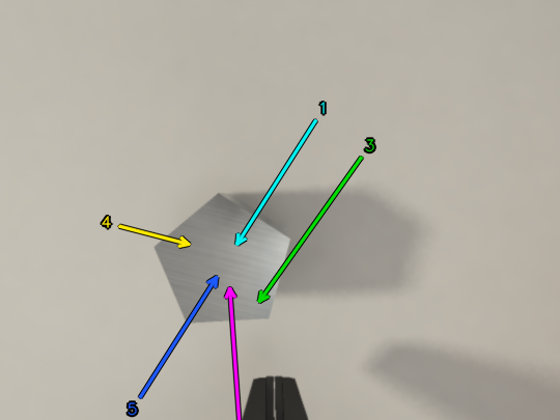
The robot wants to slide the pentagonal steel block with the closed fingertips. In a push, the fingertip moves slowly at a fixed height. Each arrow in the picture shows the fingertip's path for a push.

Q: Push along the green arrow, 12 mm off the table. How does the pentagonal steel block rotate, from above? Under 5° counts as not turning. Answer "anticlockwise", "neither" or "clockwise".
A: clockwise
